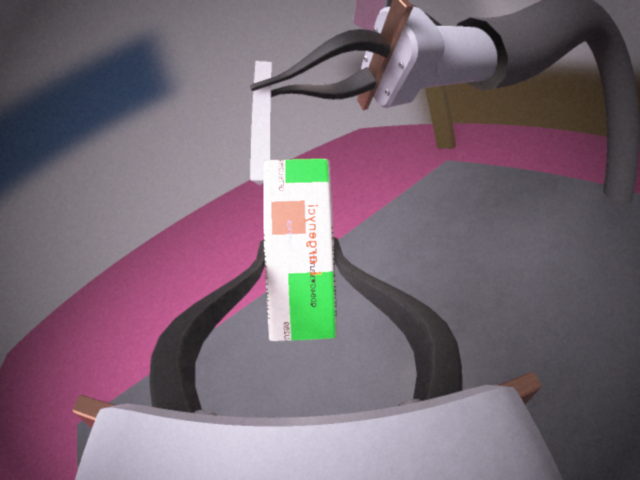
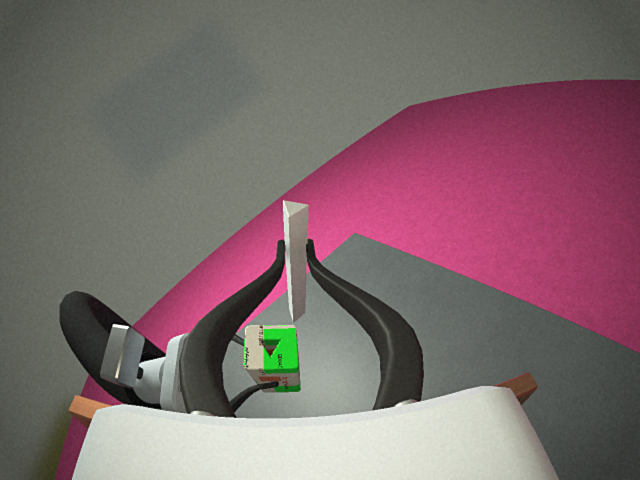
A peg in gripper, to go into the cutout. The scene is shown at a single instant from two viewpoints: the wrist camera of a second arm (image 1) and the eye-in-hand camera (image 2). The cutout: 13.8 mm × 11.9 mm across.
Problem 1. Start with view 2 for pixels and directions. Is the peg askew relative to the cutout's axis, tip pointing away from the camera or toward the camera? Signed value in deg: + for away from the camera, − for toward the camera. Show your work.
Tip at (295, 315)
50 mm back along its center line: (294, 269)
If it were straight, that would be at (293, 270)
The difference has a component of 1.0 px away from the camera
At about 1.58 px/mm, that's 1.0 / 1.58 = 0.6 mm
Its back end leans asin(0.6 / 50) = 1° that way, so its tip points toward the camera
Answer: -1

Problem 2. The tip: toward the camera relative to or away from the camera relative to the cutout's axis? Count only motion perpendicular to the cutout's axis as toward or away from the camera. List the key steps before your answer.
View 2: tip at (295, 315), cutout at (270, 345)
View 1: tip at (259, 182), cutout at (295, 171)
Let g be the gap along the axis, d the offset away from view 2's camera, and s the offset to the right in view 2
s ≈ 19.8 mm
In view 2 it looks 13.8 mm out along the axis: 0.37 g + 0.92 d - 0.14 s = 13.8
In view 1 it looks -5.1 mm out along the axis: 0.94 g + 0.05 d - 0.34 s = -5.1
Solving: g = 0.8 mm, d = 17.7 mm
Answer: Away

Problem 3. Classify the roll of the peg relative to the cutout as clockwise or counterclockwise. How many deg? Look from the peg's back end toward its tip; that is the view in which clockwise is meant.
Clockwise, 18 degrees
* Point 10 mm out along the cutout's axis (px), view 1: (294, 154)
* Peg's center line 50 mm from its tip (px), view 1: (260, 109)
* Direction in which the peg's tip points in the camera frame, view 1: [0.06, 0.99, -0.09]
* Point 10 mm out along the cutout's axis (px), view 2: (268, 339)
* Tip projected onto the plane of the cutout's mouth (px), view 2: (295, 315)
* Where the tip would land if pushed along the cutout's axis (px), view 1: (259, 183)

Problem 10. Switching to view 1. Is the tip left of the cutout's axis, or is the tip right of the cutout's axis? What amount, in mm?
Left, 19.0 mm

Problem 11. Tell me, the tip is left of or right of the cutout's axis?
Left
